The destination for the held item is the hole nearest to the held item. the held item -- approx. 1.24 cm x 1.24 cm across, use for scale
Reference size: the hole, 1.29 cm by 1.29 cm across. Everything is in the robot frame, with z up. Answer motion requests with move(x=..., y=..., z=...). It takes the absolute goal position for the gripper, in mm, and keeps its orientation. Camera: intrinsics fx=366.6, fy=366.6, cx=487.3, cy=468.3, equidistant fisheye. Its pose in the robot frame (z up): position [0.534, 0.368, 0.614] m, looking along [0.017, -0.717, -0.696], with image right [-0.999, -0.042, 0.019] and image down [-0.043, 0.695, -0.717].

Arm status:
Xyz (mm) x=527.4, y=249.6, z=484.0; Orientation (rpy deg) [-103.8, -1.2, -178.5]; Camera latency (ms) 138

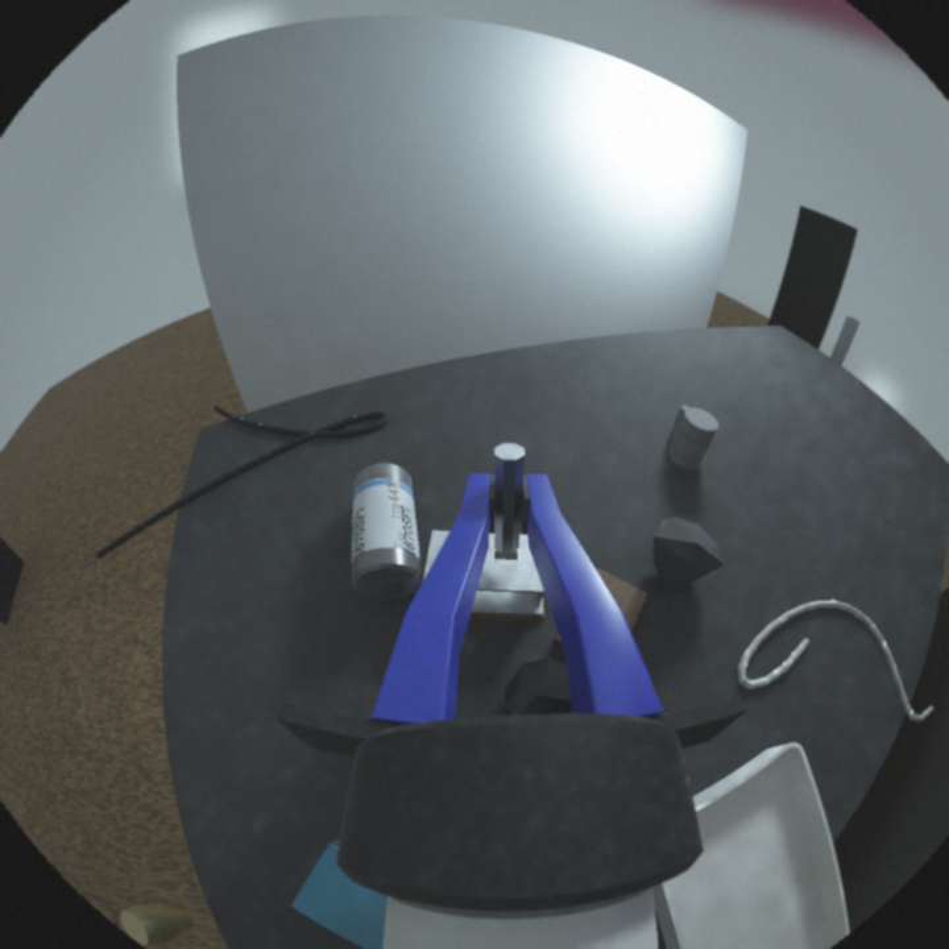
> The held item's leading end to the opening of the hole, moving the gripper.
move(x=526.8, y=248.4, z=471.5)
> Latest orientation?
[-103.8, -1.2, -178.5]
